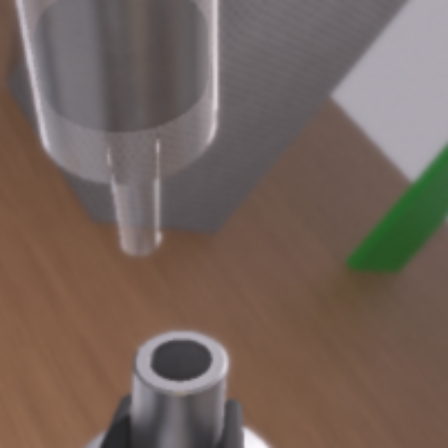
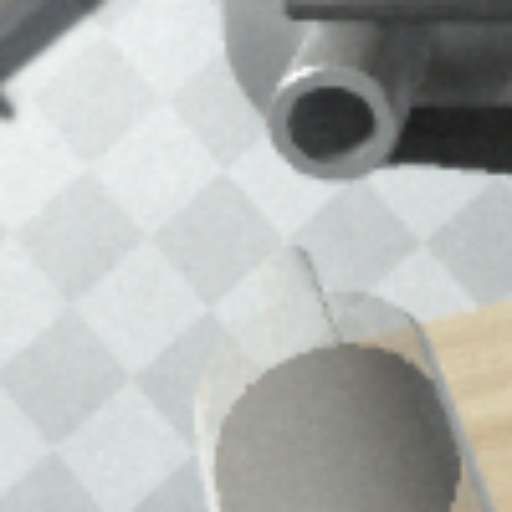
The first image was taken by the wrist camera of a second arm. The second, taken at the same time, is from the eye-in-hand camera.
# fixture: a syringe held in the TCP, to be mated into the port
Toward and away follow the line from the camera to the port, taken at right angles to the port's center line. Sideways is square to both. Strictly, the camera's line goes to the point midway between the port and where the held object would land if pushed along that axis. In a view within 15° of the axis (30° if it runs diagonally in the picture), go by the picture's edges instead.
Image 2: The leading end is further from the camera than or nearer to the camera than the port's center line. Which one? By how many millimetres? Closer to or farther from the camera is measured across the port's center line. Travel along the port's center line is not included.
5.8 mm further
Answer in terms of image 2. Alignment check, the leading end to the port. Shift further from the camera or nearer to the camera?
Nearer
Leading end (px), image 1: [140, 241]
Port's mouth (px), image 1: [180, 359]
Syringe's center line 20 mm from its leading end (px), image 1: [131, 128]
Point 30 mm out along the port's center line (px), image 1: [192, 157]
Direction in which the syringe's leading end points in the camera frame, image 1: [-0.10, 0.74, 0.66]
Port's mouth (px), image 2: [332, 125]
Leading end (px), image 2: [284, 268]
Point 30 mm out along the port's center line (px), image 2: [256, 282]
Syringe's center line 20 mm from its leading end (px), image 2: [317, 387]
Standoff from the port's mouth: 17.0 mm
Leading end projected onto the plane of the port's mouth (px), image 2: [324, 181]
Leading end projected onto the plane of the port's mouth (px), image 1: [137, 350]
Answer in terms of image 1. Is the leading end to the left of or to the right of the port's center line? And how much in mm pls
5.7 mm left
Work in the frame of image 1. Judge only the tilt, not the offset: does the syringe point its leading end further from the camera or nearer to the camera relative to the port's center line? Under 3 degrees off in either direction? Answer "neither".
Further
